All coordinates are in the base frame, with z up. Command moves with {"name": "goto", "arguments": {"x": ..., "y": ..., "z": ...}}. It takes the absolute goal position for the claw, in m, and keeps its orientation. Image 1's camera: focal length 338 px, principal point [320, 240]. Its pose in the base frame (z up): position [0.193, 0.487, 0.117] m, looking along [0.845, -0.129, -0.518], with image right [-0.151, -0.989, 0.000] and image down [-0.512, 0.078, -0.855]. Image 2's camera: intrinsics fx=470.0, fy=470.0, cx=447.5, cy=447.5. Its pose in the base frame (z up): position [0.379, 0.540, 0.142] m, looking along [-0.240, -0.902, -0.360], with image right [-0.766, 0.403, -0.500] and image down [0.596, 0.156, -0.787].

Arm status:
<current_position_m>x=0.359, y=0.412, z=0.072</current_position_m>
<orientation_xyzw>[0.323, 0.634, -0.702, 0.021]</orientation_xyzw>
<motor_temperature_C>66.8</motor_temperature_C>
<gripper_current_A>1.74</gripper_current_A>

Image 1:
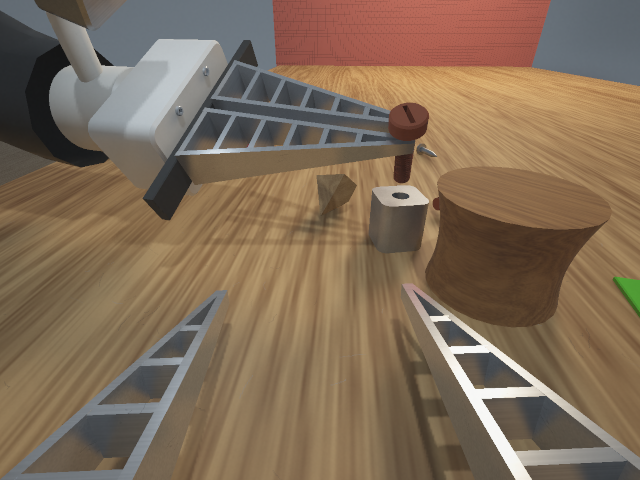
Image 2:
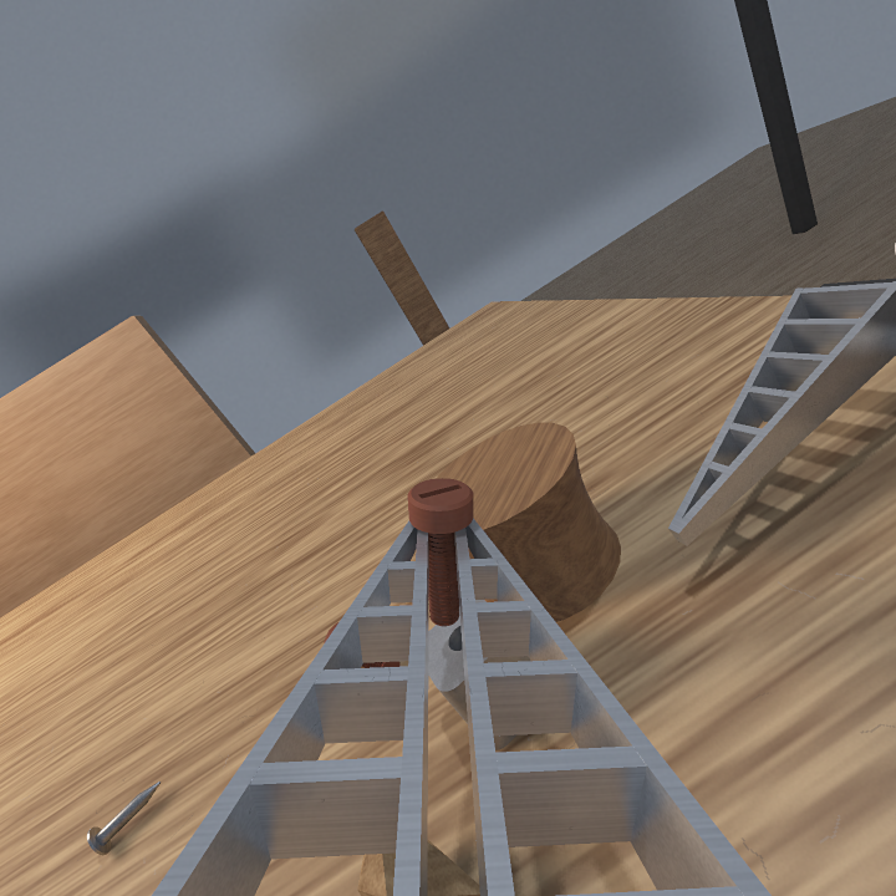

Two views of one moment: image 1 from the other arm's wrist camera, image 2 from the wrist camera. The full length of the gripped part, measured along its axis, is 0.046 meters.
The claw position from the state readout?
x=0.359, y=0.412, z=0.072
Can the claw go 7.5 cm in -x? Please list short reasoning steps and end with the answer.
Now at x=0.359, y=0.412, z=0.072
Move by x=-0.075, y=0.000, z=0.000
x: 0.359 - 0.075 = 0.284
y: 0.412 + 0.000 = 0.412
z: 0.072 + 0.000 = 0.072
Answer: {"name": "goto", "arguments": {"x": 0.284, "y": 0.412, "z": 0.072}}
